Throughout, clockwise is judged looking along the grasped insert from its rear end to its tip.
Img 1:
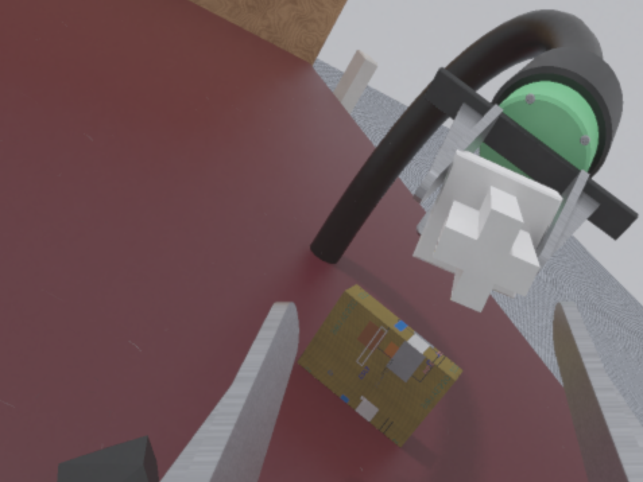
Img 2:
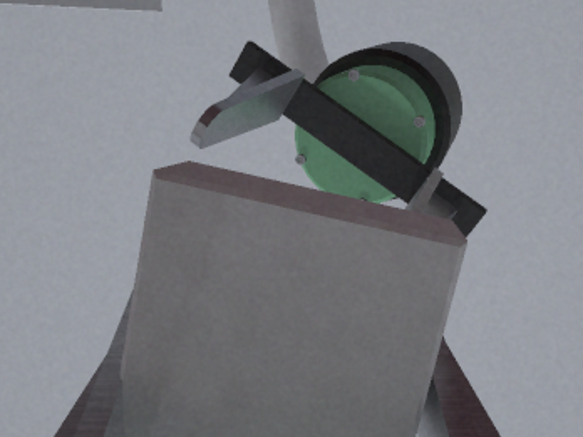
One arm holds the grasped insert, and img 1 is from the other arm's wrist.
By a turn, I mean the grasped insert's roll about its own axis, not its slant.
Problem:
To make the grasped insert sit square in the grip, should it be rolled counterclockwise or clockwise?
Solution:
counterclockwise
